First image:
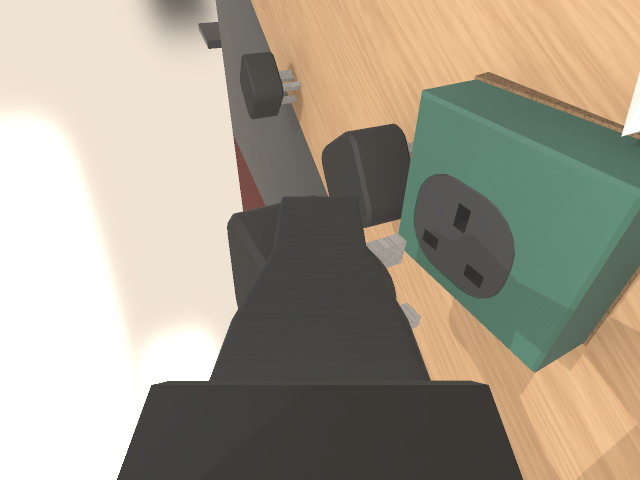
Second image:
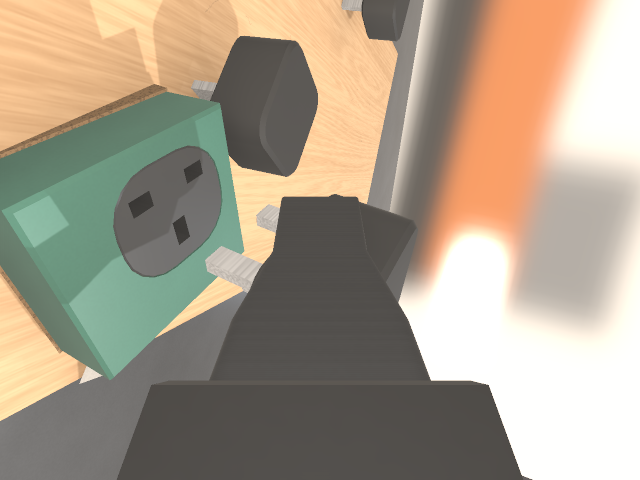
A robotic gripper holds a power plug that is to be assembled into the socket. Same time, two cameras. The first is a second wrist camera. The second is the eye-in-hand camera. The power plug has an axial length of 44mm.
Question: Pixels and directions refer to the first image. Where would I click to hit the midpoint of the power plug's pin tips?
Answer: (396, 267)

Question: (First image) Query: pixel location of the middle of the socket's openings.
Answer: (456, 236)

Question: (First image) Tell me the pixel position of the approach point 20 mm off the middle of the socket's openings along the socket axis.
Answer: (410, 254)

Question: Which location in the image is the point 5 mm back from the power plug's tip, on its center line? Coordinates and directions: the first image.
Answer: (383, 271)

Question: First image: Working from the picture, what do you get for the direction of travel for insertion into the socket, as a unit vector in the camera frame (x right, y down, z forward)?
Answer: [0.88, -0.30, 0.36]

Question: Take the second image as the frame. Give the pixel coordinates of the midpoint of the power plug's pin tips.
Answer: (241, 259)

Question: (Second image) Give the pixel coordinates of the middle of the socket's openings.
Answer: (176, 212)

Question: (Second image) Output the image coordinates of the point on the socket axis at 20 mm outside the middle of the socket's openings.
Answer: (225, 229)

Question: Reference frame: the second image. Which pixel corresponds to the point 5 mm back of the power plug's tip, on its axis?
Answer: (255, 265)

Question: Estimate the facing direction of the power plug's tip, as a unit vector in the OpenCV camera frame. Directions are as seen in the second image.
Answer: [-0.88, -0.34, 0.33]

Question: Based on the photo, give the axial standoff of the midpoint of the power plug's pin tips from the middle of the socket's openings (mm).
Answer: 30 mm

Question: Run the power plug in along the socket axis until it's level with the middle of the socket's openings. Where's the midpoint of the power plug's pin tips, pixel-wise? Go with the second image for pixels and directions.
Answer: (166, 229)

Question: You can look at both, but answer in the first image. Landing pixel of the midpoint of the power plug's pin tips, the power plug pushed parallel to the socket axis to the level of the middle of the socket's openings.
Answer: (471, 237)

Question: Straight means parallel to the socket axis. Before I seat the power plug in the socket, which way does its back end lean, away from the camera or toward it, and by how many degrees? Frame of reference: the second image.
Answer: Away from the camera, by 2 degrees.

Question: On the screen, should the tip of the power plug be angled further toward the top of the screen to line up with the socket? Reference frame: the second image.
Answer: No

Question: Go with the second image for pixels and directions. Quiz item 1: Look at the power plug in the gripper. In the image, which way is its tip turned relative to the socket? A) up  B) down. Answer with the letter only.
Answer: A

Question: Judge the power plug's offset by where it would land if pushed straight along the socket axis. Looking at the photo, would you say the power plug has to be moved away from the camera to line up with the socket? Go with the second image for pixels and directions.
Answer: Yes

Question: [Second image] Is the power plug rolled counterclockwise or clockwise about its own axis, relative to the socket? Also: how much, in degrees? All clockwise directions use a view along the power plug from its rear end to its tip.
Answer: 0°

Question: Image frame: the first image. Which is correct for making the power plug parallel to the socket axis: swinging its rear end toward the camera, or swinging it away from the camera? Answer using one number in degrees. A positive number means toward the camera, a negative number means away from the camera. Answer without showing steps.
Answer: -2

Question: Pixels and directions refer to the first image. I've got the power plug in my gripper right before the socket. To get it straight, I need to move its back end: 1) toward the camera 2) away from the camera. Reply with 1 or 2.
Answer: 2
